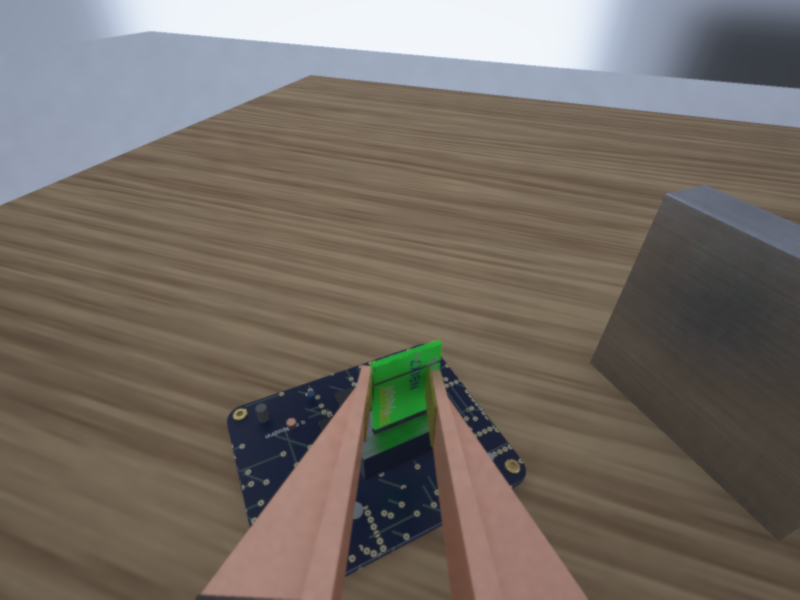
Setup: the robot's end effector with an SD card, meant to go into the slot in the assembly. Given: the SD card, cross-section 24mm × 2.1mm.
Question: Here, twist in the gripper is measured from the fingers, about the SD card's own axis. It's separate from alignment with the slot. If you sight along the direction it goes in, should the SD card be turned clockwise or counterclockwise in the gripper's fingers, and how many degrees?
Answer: Clockwise, 28 degrees
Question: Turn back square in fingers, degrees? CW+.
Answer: +28°
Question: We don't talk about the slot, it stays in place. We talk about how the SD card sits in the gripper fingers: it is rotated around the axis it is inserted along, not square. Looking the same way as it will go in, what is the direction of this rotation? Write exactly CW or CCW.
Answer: CCW
